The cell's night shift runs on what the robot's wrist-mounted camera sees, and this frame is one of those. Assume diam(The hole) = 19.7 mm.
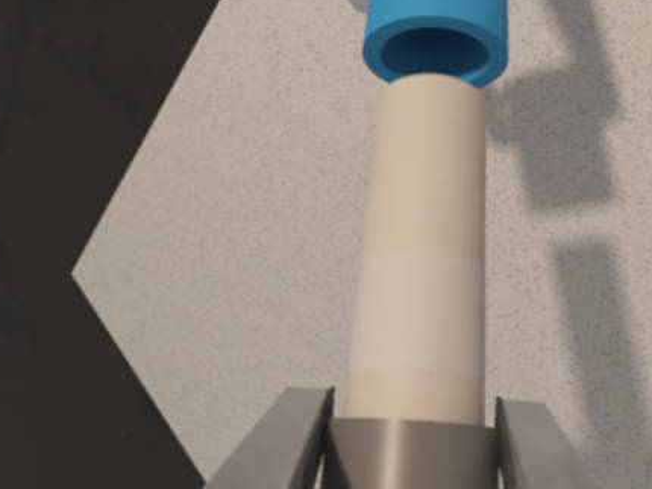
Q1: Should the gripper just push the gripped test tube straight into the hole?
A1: Yes. It's lined up and straight, so push it straight in.

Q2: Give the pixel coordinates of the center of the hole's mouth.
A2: (435, 58)

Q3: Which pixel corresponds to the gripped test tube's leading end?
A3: (432, 98)

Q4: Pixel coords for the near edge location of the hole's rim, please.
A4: (437, 27)

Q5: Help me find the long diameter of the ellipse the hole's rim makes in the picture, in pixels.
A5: 110

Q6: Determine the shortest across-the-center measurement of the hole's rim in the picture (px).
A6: 59

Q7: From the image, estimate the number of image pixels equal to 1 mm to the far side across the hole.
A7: 3.0

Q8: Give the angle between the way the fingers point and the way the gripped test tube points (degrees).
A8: 56.1

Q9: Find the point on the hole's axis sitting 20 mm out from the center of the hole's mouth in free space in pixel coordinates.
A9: (428, 164)

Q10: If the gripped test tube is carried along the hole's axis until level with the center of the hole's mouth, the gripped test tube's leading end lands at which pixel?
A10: (435, 58)

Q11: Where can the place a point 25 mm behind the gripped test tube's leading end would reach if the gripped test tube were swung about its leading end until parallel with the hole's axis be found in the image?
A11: (424, 247)
